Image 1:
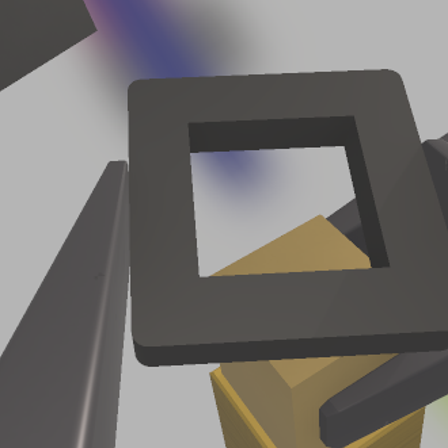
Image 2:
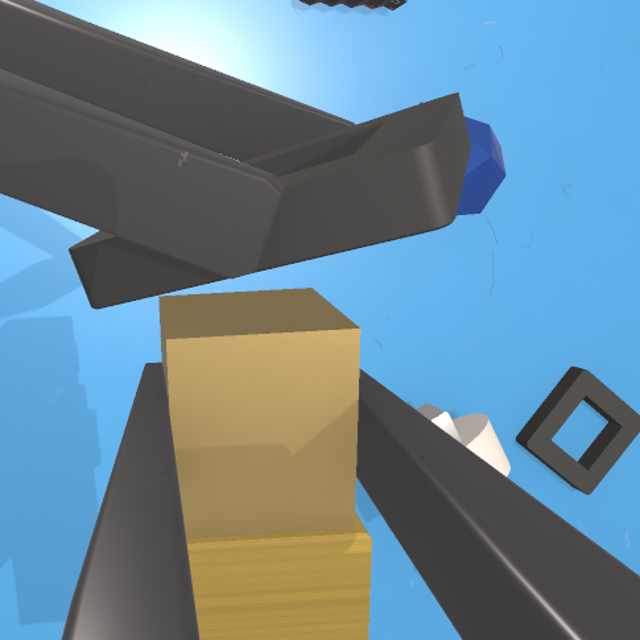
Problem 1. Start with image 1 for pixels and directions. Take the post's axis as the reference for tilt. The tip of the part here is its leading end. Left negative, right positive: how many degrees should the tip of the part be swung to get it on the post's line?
9°
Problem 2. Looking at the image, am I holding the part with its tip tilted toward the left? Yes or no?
Yes
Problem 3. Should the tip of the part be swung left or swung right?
It should be swung right.
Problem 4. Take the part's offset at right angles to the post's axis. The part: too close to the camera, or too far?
Too far
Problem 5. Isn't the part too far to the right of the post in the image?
No
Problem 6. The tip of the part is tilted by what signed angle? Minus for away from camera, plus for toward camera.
-14°
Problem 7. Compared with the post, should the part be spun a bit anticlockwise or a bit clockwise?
anticlockwise
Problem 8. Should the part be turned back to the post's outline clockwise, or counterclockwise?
counterclockwise
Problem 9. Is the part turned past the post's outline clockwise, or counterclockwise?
clockwise
